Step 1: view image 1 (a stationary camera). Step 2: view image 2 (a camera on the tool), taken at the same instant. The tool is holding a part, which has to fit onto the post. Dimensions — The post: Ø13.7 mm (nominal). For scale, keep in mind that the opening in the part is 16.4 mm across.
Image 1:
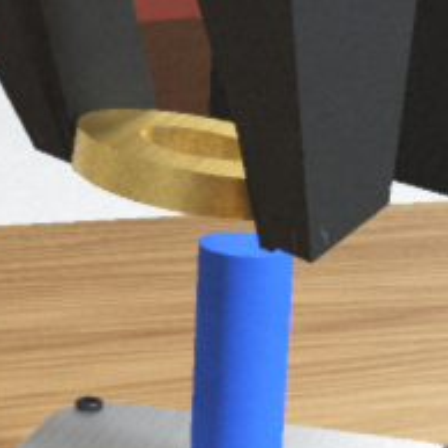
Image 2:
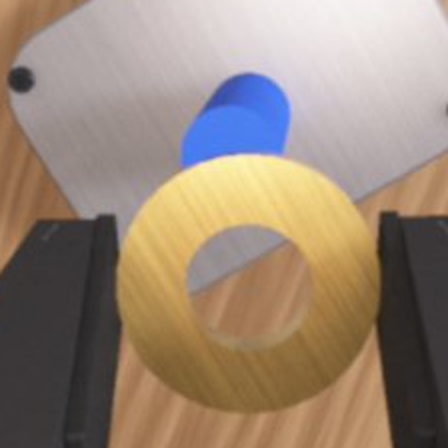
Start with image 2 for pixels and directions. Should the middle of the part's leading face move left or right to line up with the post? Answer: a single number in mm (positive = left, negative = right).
3.2
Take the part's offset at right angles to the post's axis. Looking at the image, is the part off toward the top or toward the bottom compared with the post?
It's off toward the bottom of the image.
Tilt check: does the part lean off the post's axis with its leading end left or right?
left
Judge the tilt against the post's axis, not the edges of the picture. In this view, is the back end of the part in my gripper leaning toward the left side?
No
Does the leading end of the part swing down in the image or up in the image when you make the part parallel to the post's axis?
up
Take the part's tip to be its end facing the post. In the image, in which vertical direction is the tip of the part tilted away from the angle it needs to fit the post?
Down
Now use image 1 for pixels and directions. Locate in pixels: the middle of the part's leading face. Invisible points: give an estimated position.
(195, 185)
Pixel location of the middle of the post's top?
(246, 244)
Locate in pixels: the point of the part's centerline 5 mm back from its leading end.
(201, 148)
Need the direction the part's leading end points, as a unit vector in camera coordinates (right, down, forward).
[-0.20, 0.90, 0.39]
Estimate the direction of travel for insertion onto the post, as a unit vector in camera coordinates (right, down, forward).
[-0.09, 0.91, 0.40]
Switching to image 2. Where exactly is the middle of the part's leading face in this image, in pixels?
(248, 278)
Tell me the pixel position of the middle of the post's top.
(230, 156)
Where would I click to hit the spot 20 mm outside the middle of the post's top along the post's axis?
(216, 187)
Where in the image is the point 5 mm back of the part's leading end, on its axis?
(248, 286)
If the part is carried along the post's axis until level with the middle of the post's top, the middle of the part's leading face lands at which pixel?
(253, 255)
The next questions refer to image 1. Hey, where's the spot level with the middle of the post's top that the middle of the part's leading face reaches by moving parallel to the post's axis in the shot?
(192, 263)
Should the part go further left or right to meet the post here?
right
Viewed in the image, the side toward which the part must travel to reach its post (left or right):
Right
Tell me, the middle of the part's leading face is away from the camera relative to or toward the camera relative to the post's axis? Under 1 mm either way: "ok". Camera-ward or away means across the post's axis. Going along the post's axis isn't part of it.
toward
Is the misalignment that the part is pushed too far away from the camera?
No
